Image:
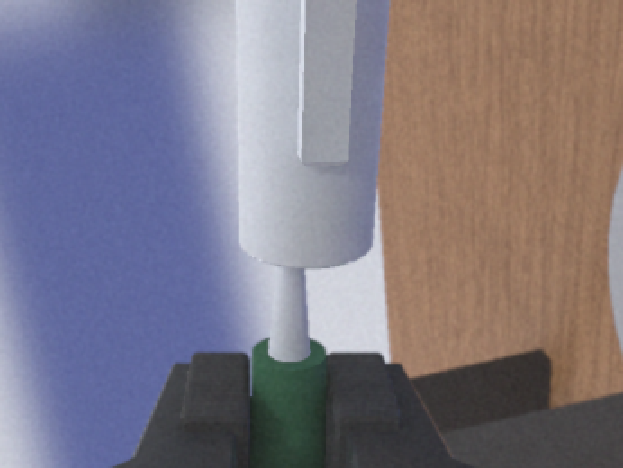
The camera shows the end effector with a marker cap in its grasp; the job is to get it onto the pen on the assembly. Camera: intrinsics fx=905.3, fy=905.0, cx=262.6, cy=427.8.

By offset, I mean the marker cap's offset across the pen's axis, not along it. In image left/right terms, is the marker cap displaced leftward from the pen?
No
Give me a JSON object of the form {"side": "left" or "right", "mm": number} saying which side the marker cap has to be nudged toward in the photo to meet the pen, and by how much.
{"side": "left", "mm": 1.4}
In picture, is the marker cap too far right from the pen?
Yes
